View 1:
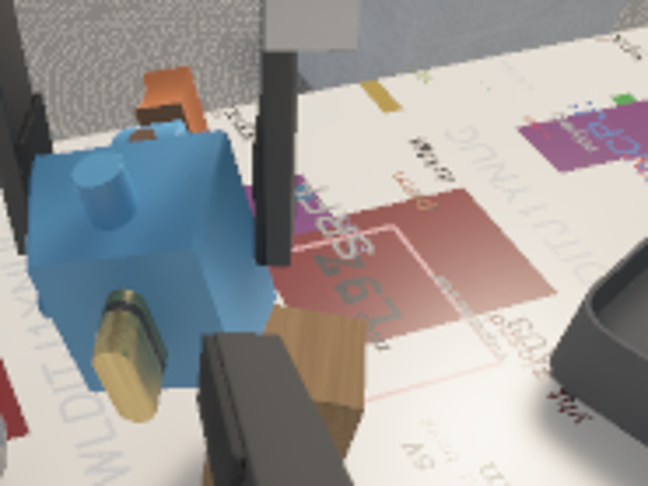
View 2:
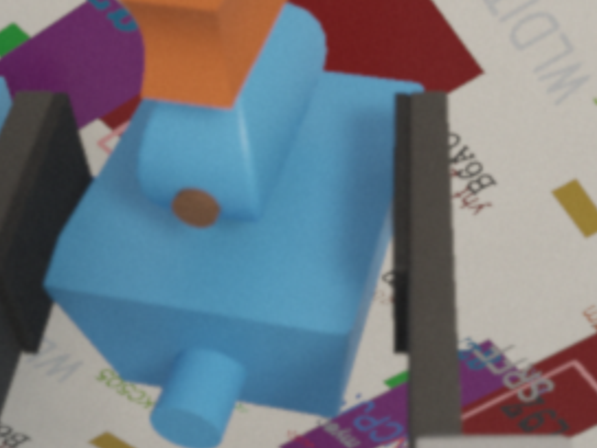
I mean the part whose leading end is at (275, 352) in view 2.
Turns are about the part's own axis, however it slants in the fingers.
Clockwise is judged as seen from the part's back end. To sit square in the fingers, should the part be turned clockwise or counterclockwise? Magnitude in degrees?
Counterclockwise, 11.4 deg
